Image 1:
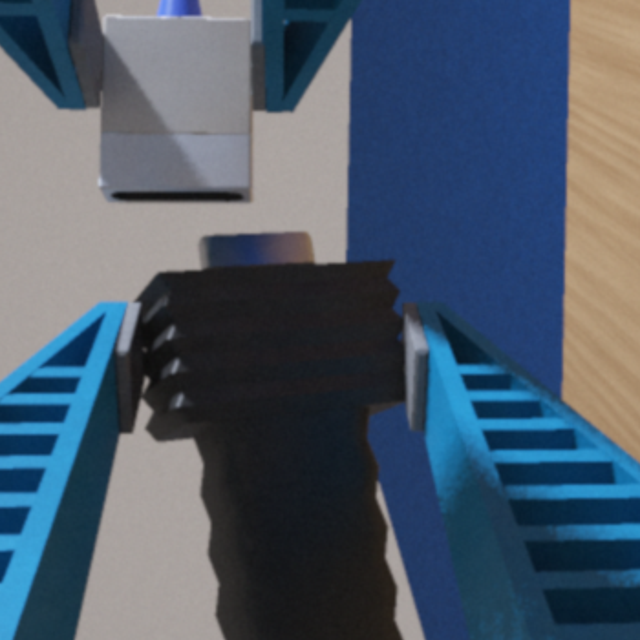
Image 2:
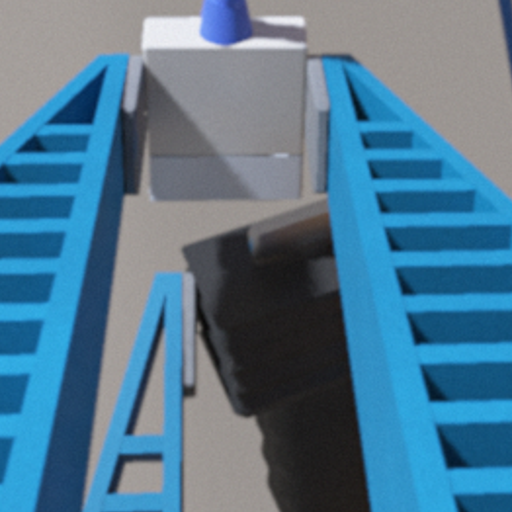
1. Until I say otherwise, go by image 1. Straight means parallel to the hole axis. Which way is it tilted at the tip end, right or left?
left
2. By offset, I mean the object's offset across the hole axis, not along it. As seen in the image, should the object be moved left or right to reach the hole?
Left
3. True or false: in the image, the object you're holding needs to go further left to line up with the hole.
True
